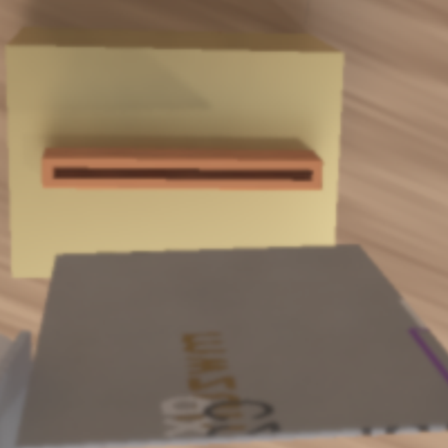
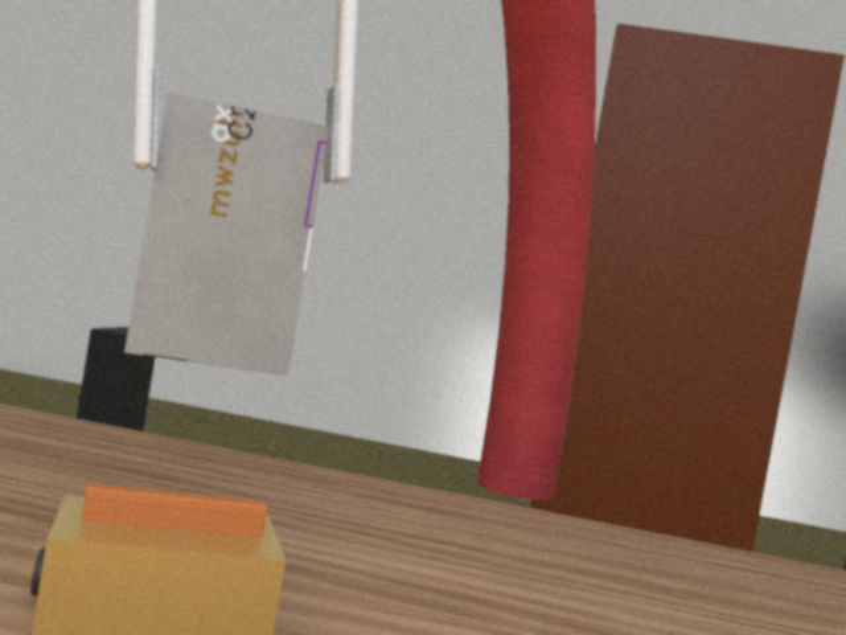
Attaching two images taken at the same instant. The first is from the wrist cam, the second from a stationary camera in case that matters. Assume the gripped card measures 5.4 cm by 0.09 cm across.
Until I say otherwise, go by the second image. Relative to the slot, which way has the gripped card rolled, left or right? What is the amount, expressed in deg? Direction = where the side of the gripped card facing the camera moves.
2° right
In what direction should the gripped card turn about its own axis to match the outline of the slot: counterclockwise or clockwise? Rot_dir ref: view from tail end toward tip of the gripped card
Clockwise
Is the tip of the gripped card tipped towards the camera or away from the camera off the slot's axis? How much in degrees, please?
1° towards
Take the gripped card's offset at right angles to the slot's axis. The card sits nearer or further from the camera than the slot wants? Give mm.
Nearer, 5 mm.
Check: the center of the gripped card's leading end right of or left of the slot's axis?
Right
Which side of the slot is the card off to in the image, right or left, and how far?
Right, 2 mm
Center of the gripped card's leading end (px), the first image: (209, 251)
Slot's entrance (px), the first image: (184, 174)
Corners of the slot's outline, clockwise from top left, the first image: (52, 167), (313, 169), (312, 181), (52, 178)
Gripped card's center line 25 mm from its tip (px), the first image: (221, 288)
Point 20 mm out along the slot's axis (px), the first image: (189, 194)
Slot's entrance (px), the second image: (179, 494)
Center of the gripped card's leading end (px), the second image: (208, 364)
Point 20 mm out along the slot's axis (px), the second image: (188, 437)
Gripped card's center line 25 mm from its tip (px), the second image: (220, 290)
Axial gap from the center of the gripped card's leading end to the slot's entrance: 46 mm
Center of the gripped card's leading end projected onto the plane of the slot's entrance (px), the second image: (185, 499)
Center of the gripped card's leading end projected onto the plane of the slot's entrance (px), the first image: (194, 195)
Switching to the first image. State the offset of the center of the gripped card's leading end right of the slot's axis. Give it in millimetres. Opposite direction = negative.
2
